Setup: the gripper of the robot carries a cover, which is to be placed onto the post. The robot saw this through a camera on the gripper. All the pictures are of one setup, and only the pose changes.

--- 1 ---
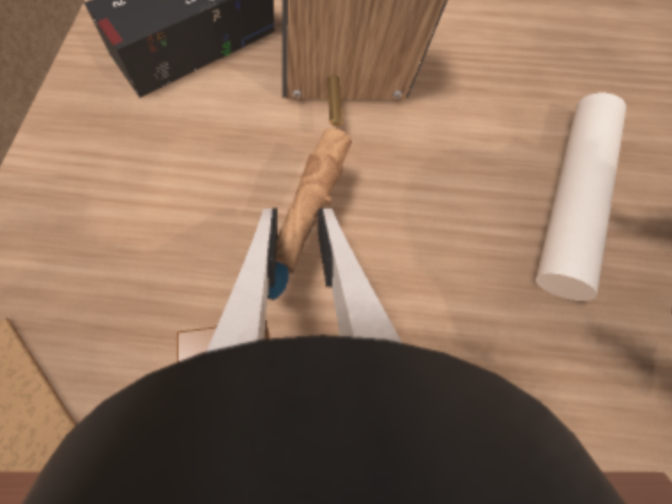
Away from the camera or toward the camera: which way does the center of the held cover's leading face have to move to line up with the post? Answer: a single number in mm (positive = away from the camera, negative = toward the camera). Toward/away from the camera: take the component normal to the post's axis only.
11
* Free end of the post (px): [336, 124]
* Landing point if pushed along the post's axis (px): [335, 110]
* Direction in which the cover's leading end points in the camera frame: [0.40, -0.80, 0.45]

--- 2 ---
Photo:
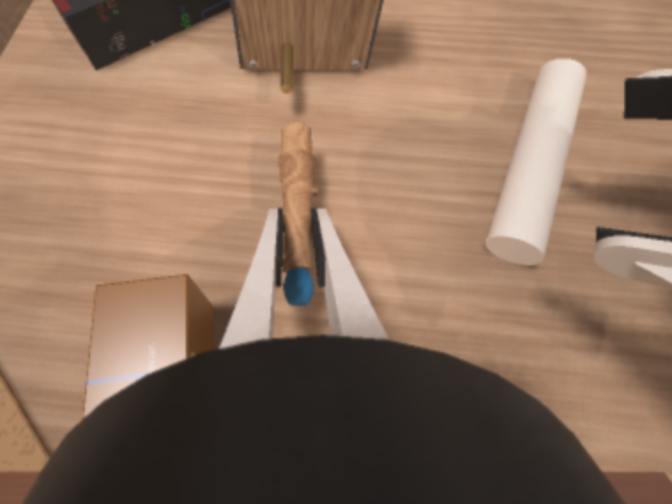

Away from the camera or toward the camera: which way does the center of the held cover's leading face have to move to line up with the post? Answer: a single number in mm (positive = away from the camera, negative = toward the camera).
1
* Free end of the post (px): [287, 91]
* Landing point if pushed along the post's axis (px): [295, 88]
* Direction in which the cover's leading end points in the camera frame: [0.00, -0.88, 0.48]

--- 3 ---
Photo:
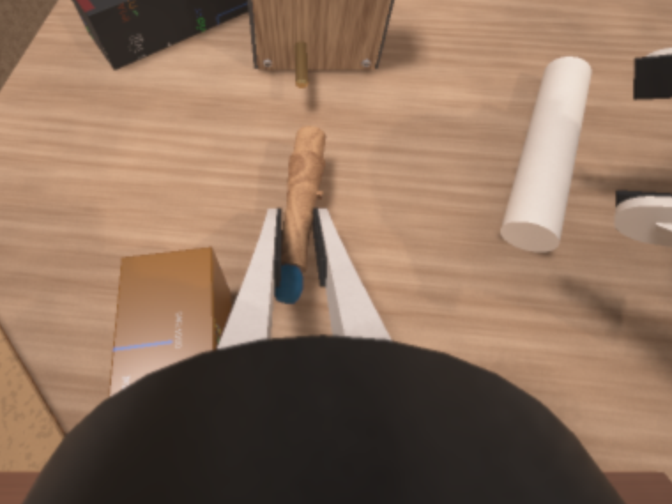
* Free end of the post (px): [301, 85]
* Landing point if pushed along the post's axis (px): [309, 85]
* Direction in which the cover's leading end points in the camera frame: [0.15, -0.83, 0.53]
